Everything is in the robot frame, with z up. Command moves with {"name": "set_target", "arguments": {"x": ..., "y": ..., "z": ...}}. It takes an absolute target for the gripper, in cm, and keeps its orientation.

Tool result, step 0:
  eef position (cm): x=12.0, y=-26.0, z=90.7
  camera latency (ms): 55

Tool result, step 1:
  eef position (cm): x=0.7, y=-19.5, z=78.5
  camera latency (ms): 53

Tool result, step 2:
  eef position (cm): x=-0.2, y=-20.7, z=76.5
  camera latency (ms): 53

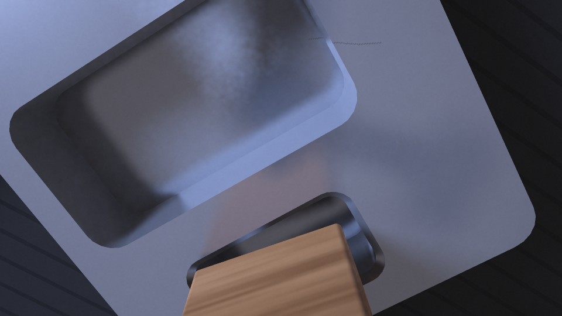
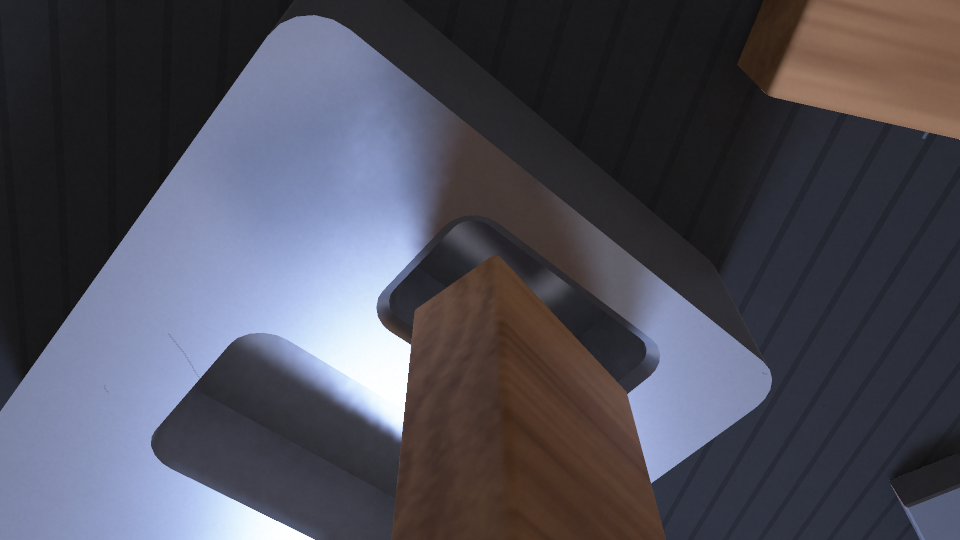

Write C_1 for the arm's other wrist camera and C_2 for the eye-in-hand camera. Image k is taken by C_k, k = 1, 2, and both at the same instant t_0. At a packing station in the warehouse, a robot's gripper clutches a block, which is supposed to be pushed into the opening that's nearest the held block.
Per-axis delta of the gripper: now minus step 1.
x=-0.9, y=-1.2, z=-2.0
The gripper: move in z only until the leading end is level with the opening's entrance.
{"name": "set_target", "arguments": {"x": -0.2, "y": -20.7, "z": 76.2}}
